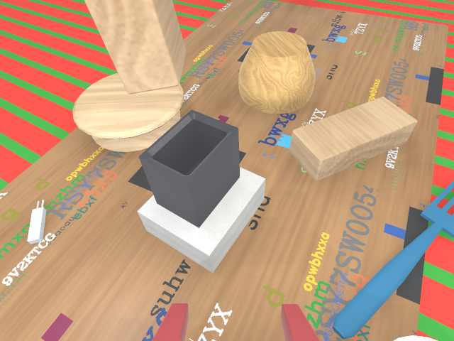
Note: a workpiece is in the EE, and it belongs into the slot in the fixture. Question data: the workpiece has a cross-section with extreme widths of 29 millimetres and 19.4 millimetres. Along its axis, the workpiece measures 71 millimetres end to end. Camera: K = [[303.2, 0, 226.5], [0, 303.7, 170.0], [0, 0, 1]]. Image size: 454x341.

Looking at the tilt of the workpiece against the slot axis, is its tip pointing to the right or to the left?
right
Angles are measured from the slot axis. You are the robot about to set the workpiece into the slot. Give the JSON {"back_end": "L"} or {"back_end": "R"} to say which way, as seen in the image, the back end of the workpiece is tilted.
{"back_end": "L"}
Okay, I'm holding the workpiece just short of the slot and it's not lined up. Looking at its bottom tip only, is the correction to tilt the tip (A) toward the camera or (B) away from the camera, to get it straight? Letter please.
B
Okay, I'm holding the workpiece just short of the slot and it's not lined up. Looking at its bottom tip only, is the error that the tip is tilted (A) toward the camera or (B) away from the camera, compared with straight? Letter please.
A
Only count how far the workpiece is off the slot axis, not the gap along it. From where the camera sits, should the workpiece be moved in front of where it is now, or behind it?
in front
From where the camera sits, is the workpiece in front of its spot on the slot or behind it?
behind
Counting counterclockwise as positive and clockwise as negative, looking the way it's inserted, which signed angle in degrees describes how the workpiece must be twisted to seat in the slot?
-34°
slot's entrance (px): [190, 141]
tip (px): [159, 72]
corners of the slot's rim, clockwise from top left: [149, 154], [192, 115], [228, 129], [186, 173]
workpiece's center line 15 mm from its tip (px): [145, 32]
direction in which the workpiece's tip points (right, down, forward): [0.18, 0.70, 0.69]
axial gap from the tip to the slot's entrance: 27.9 mm
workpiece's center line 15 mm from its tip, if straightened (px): [150, 33]
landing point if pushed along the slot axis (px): [172, 127]
